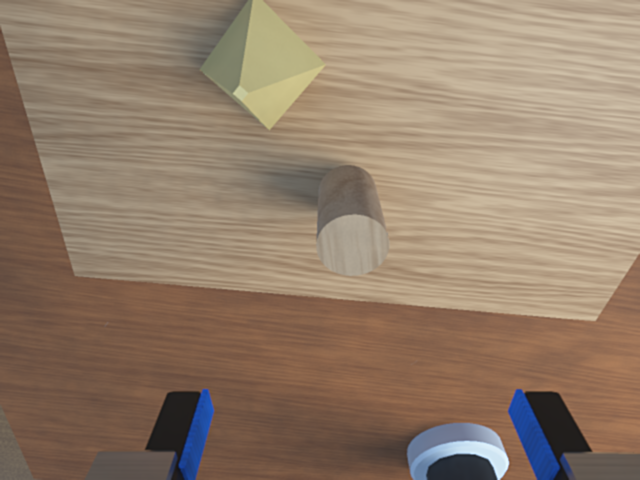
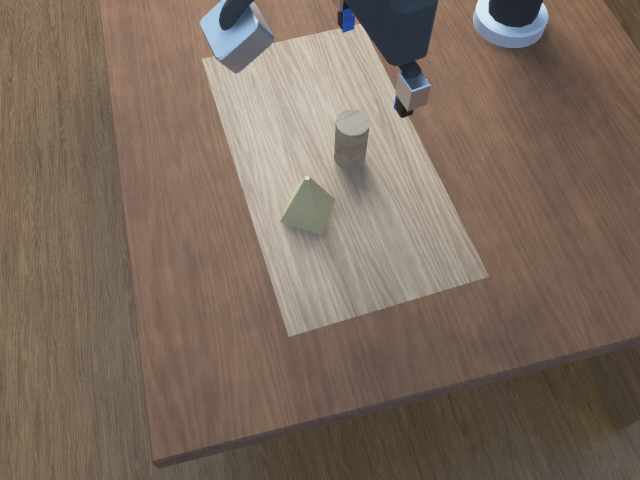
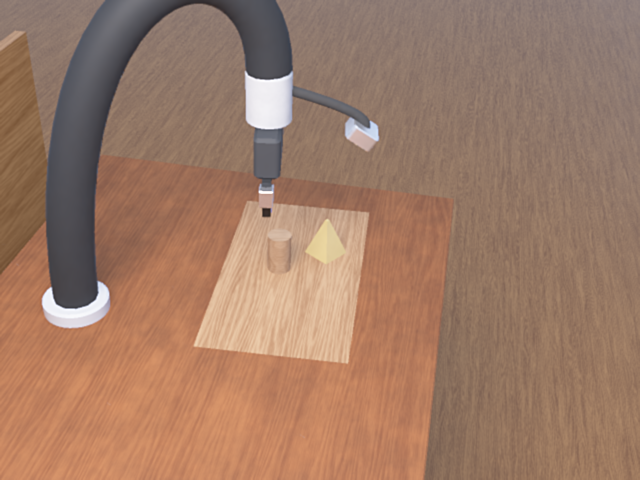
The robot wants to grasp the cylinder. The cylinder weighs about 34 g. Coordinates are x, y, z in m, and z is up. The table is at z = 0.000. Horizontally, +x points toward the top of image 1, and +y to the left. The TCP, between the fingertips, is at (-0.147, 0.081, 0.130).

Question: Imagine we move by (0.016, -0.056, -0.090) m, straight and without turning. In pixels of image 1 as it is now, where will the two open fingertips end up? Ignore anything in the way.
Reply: (357, 227) and (559, 225)

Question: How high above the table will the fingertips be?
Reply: 0.040 m

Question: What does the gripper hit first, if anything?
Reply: The cylinder

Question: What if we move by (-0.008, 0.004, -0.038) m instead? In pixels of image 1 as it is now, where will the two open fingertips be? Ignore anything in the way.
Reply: (226, 334) and (461, 333)
